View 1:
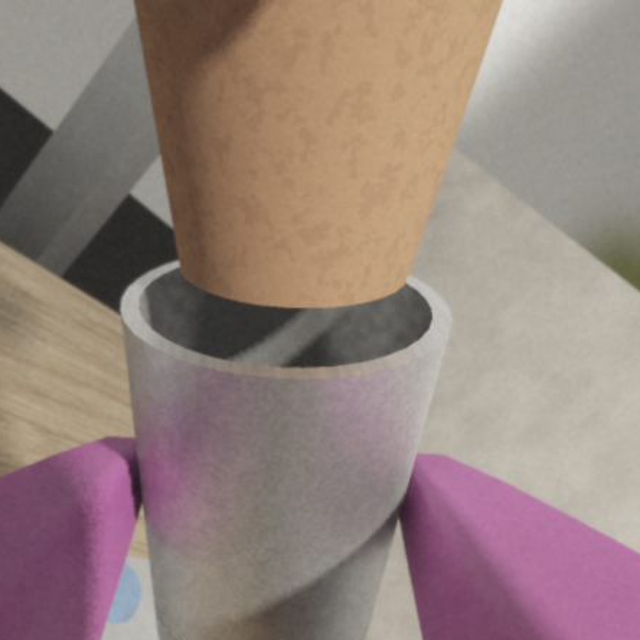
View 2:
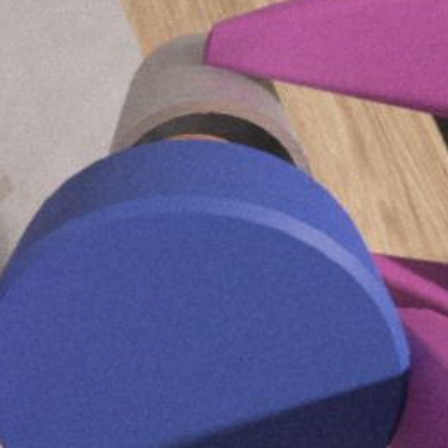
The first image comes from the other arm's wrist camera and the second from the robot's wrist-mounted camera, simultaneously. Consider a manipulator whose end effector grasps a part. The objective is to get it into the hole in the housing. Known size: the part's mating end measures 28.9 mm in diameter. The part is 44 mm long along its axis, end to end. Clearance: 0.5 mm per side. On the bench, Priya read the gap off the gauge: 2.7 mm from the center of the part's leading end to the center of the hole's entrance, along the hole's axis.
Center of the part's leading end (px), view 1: (291, 266)
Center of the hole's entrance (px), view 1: (282, 298)
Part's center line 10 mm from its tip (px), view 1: (300, 158)
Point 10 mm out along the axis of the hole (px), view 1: (290, 194)
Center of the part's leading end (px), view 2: (192, 210)
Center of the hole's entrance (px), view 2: (204, 209)
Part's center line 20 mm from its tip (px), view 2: (189, 276)
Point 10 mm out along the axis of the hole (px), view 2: (206, 238)
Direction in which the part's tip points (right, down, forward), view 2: [0.09, -0.51, 0.85]
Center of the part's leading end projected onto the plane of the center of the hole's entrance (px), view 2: (192, 202)
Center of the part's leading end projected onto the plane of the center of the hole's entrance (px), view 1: (289, 291)
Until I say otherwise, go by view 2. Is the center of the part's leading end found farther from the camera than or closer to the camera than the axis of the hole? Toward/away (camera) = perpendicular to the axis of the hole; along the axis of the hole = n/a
Closer
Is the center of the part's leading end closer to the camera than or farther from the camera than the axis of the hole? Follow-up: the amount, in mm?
1.1 mm closer
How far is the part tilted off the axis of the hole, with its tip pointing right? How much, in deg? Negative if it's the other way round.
1
